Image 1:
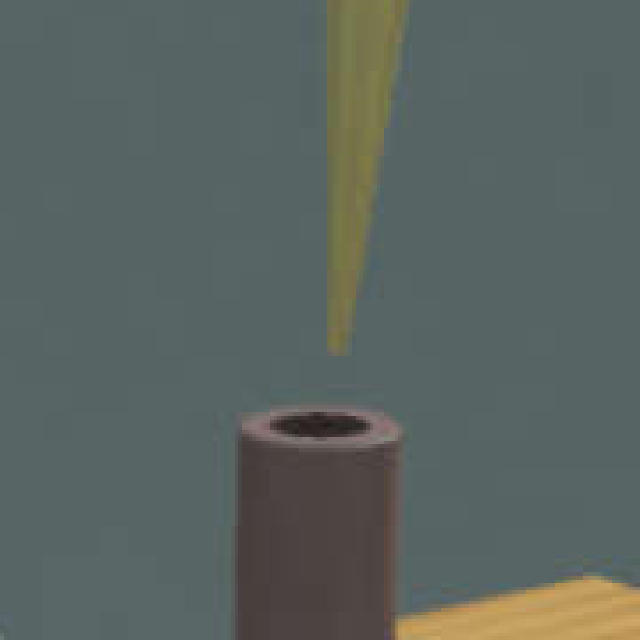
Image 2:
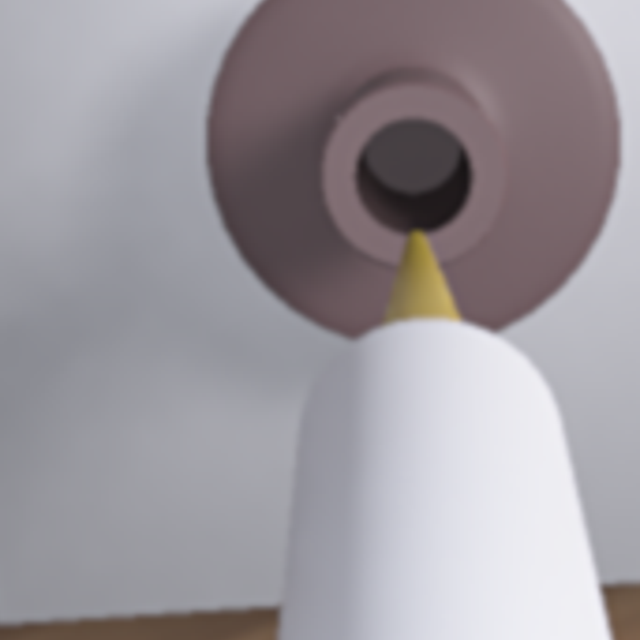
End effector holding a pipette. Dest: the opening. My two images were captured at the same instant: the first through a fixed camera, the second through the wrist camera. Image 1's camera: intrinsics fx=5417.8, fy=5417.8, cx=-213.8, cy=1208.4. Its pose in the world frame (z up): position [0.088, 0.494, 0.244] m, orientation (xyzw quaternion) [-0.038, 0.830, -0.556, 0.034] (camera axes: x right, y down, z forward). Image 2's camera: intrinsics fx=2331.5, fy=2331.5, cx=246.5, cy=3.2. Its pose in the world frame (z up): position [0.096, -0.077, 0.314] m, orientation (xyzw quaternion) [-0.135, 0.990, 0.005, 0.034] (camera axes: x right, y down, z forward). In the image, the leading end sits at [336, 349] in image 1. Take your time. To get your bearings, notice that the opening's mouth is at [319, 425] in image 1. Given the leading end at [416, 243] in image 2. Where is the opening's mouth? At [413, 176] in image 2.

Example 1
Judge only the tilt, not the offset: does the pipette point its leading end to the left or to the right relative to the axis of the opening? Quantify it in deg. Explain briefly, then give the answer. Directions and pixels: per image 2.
Leading end at [416, 243]
50 mm back along its center line: [429, 449]
If it were straight, that would be at [419, 322]
The difference has a component of 10.4 px to the right
At about 15.48 px/mm, that's 10.4 / 15.48 = 0.7 mm
Its rear end leans asin(0.7 / 50) = 1° that way, so its leading end points to the left
Answer: left, 1°
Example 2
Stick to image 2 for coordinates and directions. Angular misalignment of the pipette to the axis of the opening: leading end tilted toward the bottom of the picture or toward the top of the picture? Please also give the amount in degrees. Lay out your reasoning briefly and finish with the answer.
Leading end at [416, 243]
50 mm back along its center line: [429, 449]
If it were straight, that would be at [419, 322]
The difference has a component of 128.5 px toward the bottom of the picture
At about 15.44 px/mm, that's 128.5 / 15.44 = 8.3 mm
Its rear end leans asin(8.3 / 50) = 10° that way, so its leading end points toward the top of the picture
Answer: up, 10°
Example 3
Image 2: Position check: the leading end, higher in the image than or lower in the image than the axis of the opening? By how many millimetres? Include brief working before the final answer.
Leading end at [416, 243], opening at [413, 176]
Gap along the axis ≈ 9.2 mm
Pushed straight in, it lands at [415, 232]
Its miss has a component of 55.9 px toward the bottom of the picture
Scale that way ≈ 11.11 px/mm
Offset = 55.9 / 11.11 = 5.0 mm
Answer: lower, 5.0 mm
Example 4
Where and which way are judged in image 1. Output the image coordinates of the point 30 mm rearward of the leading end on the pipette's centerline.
[360, 68]
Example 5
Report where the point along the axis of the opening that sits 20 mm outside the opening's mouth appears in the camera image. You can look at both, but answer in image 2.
[414, 195]
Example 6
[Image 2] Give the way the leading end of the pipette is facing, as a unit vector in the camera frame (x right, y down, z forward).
[0.05, -0.17, 0.98]
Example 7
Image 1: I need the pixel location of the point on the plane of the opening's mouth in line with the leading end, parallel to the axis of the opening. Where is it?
[334, 437]
